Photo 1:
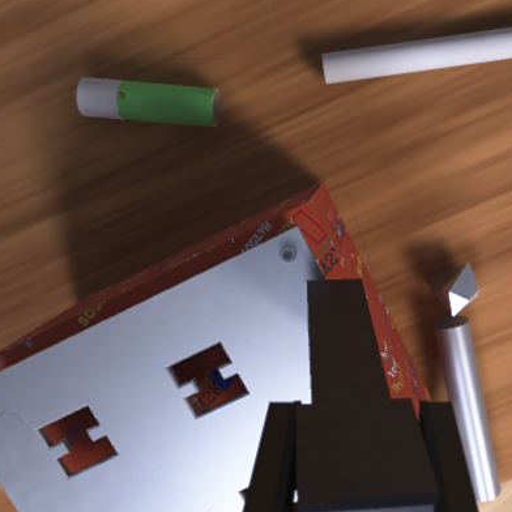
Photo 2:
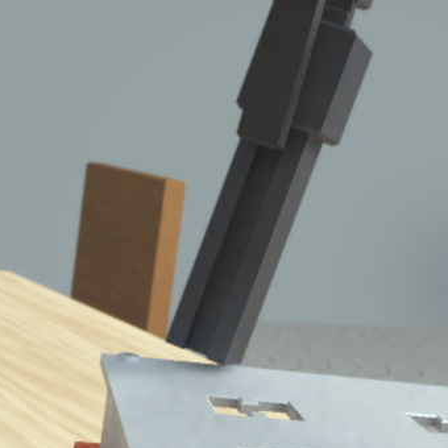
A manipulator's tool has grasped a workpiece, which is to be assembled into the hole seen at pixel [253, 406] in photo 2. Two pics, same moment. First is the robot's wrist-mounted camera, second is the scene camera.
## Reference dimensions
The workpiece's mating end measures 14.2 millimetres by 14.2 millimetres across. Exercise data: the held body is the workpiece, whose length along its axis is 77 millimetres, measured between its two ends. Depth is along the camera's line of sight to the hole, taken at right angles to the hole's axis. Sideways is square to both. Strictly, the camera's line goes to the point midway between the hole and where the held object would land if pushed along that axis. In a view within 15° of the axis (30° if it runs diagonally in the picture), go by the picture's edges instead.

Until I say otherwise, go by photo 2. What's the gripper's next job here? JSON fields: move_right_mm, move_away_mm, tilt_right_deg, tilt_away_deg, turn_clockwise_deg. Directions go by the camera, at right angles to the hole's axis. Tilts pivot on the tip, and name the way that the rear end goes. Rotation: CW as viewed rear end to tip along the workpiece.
{"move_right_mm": 11.8, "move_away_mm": -39.7, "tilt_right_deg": -13, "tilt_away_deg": -3, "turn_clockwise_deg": -26}
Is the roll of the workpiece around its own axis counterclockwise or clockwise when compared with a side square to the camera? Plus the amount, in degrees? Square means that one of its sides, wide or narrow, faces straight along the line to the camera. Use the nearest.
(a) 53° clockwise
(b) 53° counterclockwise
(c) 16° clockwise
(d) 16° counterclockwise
c
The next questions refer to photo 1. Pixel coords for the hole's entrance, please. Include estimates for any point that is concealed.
(207, 380)
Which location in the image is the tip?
(334, 303)
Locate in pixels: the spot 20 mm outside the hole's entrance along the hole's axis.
(186, 415)
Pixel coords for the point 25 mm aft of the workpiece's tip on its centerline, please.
(341, 356)
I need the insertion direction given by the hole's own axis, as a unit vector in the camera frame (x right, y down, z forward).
[0.00, -0.18, 0.98]
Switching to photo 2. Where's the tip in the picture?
(203, 353)
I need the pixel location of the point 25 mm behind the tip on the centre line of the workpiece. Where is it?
(242, 247)
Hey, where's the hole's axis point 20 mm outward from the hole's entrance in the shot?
(267, 305)
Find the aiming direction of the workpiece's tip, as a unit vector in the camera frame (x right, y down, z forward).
[-0.35, 0.94, 0.03]
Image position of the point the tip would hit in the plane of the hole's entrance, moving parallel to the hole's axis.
(202, 363)
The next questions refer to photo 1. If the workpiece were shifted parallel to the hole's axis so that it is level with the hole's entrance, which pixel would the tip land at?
(334, 301)
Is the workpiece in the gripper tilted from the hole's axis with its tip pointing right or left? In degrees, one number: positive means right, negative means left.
-10
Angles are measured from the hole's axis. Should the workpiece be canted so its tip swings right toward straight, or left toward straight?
Right
